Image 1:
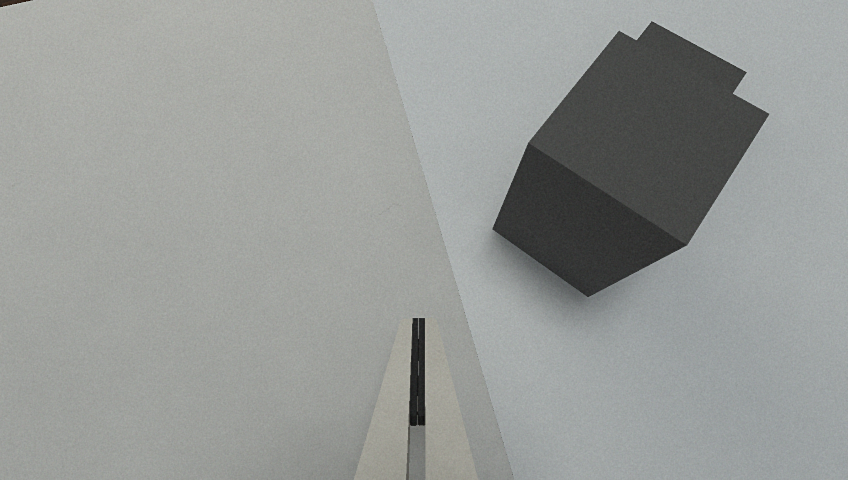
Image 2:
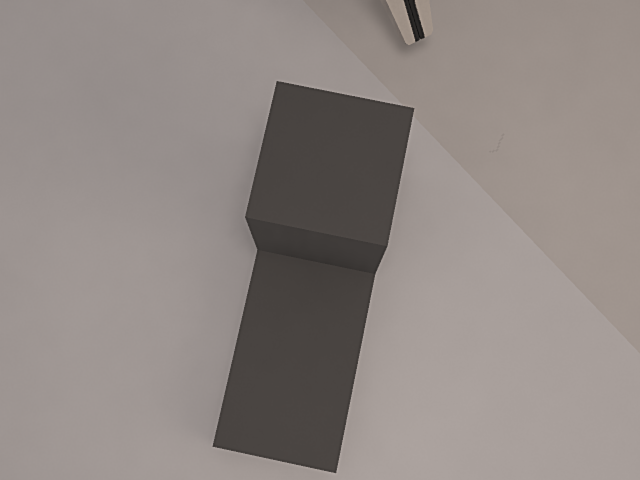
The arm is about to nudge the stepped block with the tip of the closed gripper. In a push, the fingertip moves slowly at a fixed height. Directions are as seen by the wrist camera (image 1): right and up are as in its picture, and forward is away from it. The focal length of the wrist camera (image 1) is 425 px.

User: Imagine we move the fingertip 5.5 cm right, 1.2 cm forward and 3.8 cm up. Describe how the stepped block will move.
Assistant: It slides along with almost no turn.

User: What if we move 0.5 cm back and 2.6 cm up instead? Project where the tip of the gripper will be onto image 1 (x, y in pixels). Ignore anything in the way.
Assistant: (418, 245)
